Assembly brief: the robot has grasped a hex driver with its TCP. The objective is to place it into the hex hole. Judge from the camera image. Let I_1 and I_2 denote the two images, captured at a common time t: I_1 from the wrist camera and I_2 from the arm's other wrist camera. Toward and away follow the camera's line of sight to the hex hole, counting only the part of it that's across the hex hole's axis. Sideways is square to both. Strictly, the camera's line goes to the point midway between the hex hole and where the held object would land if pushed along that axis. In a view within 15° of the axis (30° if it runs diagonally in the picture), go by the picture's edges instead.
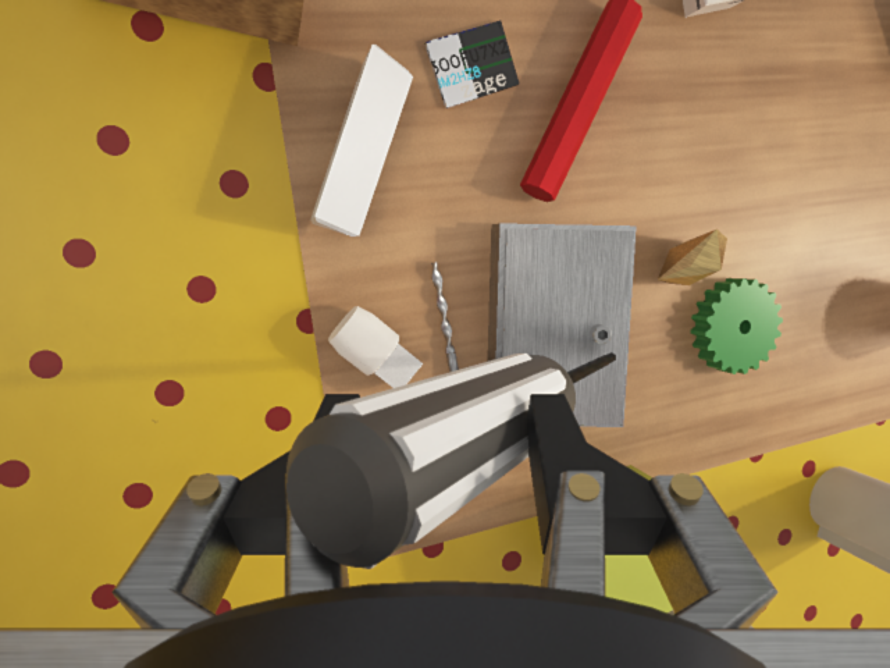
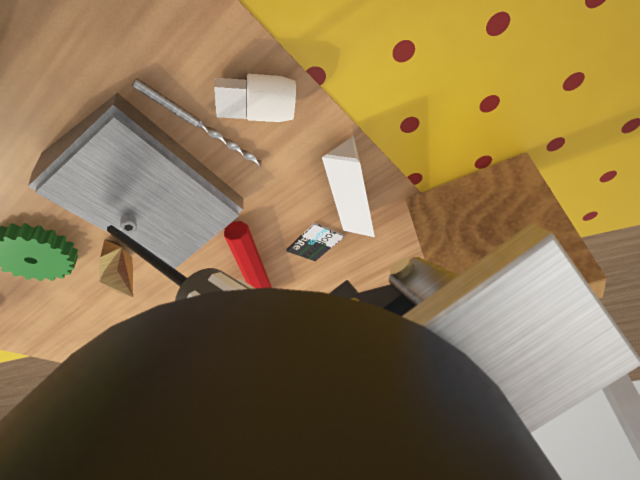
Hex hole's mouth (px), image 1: (602, 335)
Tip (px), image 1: (611, 357)
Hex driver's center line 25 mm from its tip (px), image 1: (595, 365)
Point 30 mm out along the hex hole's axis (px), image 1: (628, 347)
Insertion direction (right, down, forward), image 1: [0.00, -0.13, 0.99]
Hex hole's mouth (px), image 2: (128, 227)
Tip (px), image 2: (110, 228)
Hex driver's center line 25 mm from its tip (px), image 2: (132, 244)
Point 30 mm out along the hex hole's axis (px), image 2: (130, 271)
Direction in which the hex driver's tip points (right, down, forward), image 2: [-0.70, -0.28, 0.66]
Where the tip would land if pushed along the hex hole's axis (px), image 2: (110, 222)
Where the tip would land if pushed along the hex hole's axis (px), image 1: (607, 355)
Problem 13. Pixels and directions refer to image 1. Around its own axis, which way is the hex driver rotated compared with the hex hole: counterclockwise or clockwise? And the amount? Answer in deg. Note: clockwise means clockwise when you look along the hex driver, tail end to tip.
Unclear from this view: probably between 18° clockwise and 14° counterclockwise. A closer look or another angle would help.
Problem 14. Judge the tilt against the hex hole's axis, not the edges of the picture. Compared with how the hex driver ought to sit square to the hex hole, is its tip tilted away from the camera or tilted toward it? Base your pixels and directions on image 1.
Away from the camera
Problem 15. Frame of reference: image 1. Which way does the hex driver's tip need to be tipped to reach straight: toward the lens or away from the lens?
Toward the lens, by 27°.
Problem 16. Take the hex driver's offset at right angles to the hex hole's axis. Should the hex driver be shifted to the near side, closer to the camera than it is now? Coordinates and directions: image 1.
Yes
